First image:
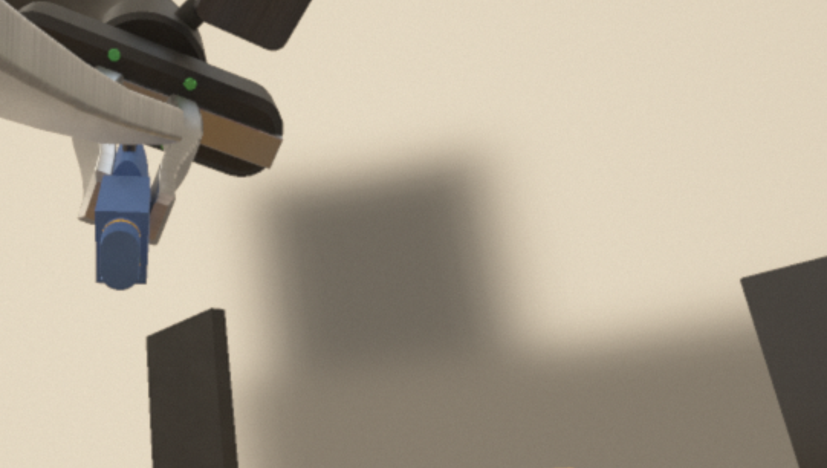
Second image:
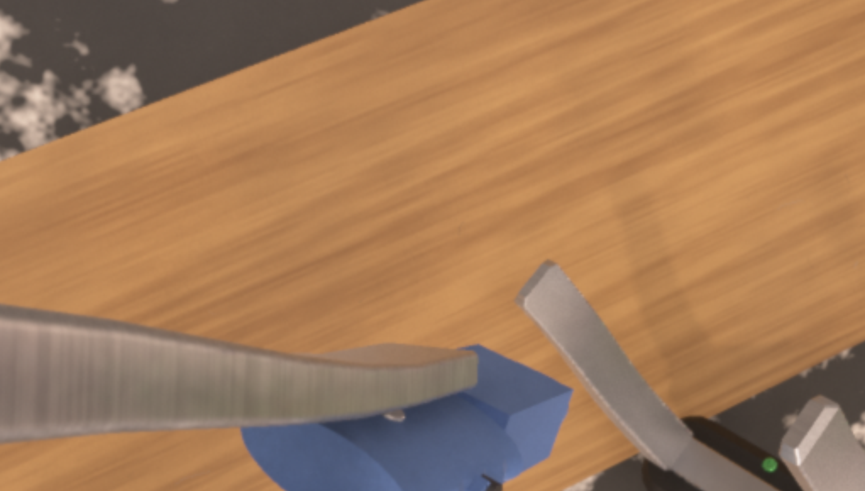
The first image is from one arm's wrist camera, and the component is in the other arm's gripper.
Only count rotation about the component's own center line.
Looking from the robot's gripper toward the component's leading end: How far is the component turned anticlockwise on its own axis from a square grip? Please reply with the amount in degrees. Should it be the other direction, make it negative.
-19
